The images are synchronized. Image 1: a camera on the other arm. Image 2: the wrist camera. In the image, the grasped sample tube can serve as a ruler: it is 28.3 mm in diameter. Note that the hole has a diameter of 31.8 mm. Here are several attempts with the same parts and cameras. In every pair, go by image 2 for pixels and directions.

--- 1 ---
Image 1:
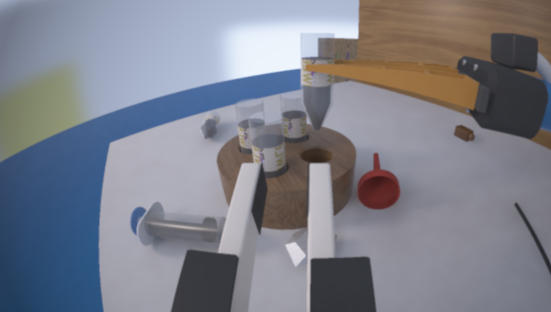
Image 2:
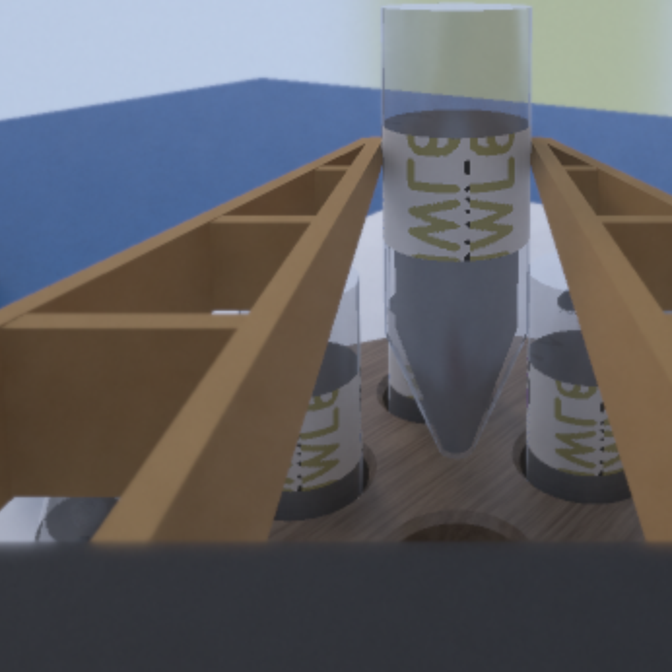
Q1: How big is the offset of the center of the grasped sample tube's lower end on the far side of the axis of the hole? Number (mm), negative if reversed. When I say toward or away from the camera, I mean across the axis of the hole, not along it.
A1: 0

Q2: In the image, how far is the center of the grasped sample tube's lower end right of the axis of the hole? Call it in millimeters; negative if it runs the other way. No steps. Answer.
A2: 0

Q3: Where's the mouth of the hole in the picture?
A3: (456, 568)

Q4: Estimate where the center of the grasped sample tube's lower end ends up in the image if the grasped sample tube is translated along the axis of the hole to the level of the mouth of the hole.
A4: (456, 568)

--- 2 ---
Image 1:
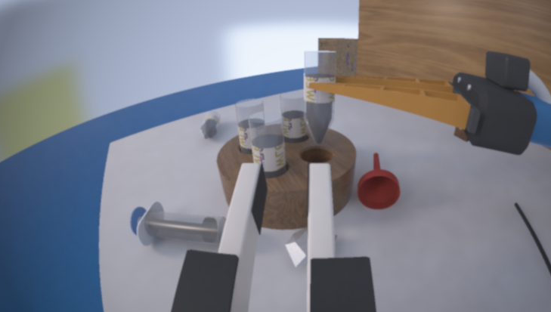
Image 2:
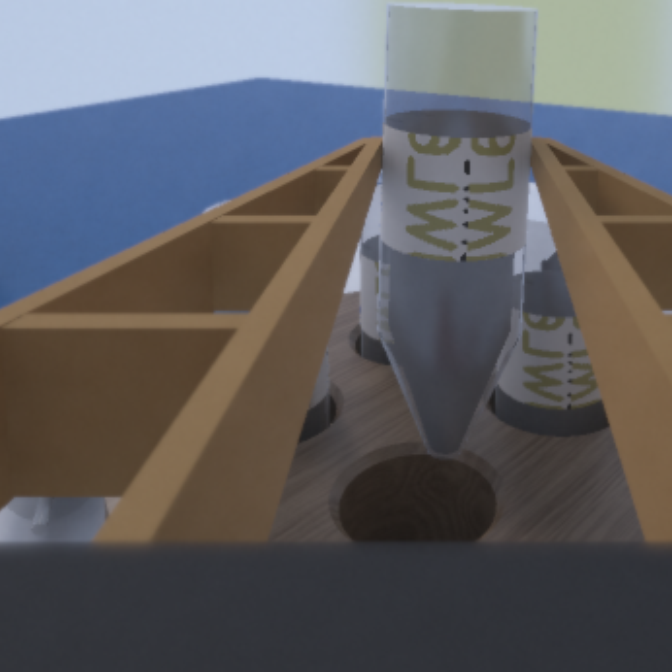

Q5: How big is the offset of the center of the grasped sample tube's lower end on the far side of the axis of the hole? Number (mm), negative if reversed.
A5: 0

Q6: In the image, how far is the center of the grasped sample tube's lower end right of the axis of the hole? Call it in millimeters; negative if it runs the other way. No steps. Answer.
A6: 5

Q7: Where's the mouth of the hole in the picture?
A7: (418, 493)

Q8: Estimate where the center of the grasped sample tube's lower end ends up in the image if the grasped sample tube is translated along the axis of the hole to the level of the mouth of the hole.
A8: (444, 493)

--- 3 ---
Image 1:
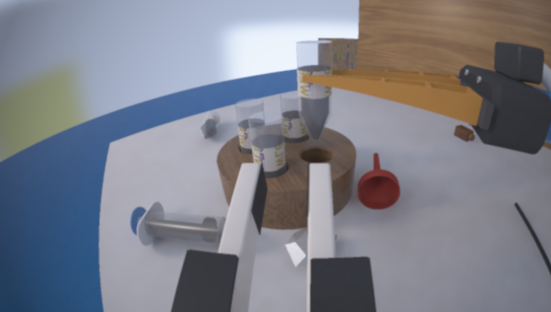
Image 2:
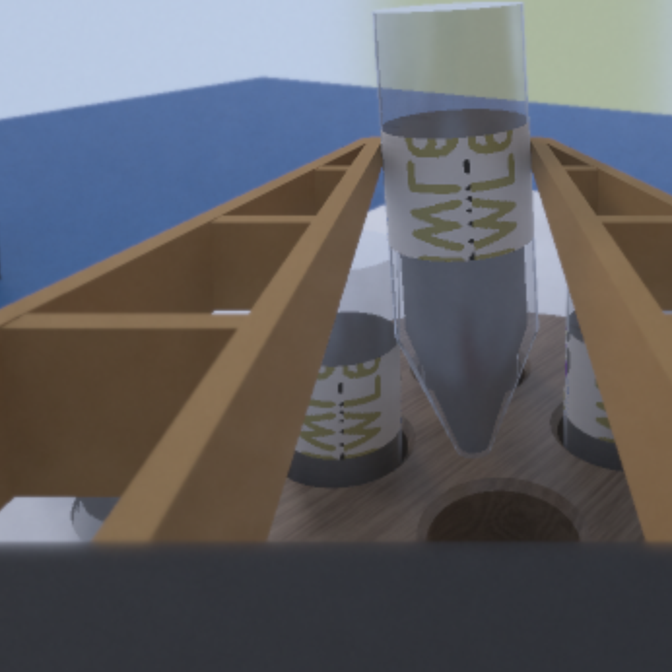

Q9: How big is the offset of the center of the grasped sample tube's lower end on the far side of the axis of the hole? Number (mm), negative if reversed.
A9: -1

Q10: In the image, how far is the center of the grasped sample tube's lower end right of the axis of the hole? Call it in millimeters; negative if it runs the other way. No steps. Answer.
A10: -6

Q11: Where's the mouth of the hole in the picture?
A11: (503, 533)

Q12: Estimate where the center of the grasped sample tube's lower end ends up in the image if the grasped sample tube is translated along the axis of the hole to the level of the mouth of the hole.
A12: (473, 536)
